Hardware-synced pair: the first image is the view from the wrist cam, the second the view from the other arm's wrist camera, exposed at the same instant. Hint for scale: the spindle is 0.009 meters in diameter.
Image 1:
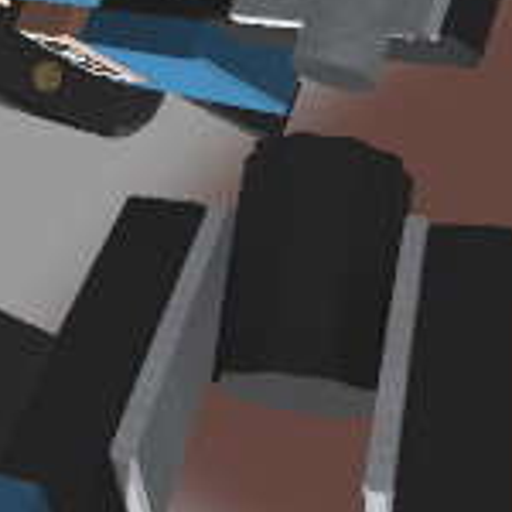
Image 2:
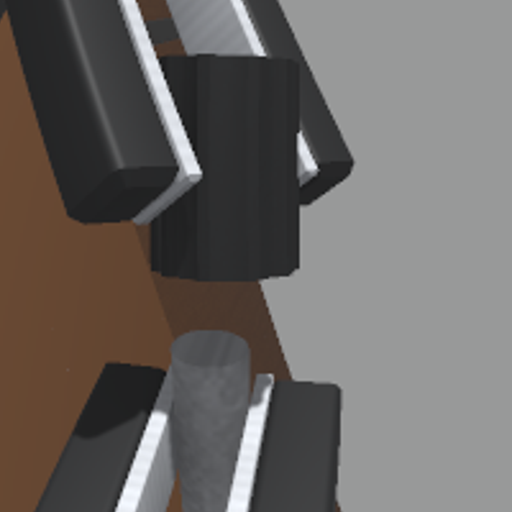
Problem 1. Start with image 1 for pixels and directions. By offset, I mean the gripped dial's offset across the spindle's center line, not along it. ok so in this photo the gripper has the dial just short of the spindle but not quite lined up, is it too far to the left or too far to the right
too far to the right
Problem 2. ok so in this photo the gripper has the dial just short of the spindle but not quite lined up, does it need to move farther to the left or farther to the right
farther to the left
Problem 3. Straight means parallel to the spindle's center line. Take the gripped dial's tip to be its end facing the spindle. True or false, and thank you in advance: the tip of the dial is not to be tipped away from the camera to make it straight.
True
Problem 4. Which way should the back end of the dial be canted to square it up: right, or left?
It should be canted left.
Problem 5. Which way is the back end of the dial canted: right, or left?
It's canted right.
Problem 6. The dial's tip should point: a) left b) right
b
